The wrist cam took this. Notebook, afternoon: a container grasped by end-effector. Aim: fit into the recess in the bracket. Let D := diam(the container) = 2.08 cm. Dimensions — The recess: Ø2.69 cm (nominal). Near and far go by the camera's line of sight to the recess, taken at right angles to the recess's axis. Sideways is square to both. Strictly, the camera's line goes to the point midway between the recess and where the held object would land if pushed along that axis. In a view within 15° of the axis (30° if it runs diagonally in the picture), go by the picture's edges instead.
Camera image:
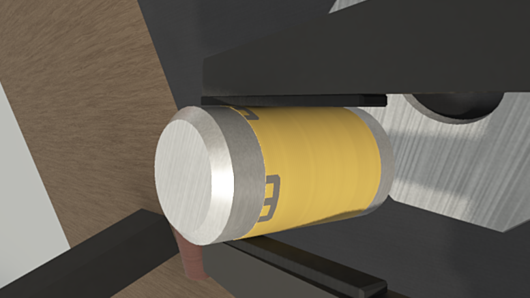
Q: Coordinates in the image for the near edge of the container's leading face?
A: (386, 141)

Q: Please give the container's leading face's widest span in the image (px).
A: 89

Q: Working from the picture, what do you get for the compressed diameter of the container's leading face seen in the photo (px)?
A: 71

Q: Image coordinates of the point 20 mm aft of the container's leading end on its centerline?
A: (272, 167)

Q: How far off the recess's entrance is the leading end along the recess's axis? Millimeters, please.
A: 43.1 mm

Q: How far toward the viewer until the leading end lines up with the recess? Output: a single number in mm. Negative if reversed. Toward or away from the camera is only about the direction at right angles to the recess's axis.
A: -2.7

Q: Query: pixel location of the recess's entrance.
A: (444, 73)

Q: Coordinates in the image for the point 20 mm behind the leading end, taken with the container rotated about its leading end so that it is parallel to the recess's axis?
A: (279, 209)

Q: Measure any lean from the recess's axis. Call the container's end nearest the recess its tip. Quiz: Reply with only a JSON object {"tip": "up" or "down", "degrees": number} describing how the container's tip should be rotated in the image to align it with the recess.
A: {"tip": "up", "degrees": 19}

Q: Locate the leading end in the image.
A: (352, 159)

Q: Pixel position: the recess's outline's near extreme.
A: (490, 41)

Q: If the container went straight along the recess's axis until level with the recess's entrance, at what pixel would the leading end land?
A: (465, 81)
